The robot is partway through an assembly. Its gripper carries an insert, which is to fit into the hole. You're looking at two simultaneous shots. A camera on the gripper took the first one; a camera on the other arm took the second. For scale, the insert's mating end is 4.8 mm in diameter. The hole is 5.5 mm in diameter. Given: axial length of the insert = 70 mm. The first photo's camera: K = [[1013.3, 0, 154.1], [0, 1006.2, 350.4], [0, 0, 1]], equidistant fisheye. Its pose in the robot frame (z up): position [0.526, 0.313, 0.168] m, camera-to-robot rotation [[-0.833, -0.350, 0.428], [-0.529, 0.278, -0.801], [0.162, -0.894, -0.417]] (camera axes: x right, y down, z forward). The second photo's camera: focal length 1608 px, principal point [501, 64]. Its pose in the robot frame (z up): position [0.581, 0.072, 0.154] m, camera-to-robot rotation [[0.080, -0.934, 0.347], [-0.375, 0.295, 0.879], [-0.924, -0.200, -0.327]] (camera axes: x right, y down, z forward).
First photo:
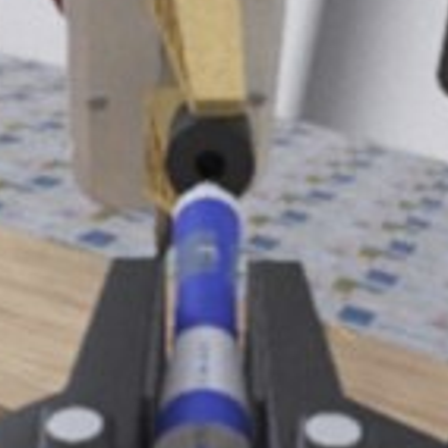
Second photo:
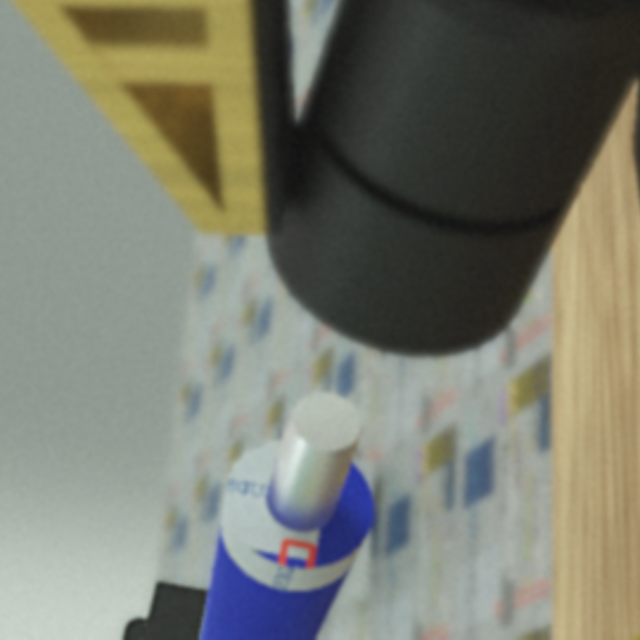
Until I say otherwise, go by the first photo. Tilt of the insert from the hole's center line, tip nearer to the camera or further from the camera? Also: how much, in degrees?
3 degrees nearer
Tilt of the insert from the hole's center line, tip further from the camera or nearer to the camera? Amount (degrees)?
3 degrees nearer
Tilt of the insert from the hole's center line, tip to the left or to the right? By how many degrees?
0 degrees
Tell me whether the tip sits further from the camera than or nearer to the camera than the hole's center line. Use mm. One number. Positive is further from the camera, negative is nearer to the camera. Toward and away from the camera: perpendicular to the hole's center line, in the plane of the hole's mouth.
0
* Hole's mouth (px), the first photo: [209, 165]
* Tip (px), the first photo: [208, 197]
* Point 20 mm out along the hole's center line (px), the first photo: [209, 202]
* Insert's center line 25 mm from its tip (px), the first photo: [206, 265]
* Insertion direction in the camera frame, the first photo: [0.06, -0.46, 0.88]
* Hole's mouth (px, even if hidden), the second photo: [398, 248]
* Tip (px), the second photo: [326, 420]
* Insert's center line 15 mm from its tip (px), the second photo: [285, 549]
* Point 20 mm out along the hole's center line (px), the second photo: [315, 448]
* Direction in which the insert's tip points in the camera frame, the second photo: [0.26, -0.74, -0.61]
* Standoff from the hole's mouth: 17 mm
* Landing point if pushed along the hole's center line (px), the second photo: [399, 246]
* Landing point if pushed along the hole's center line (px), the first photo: [208, 165]
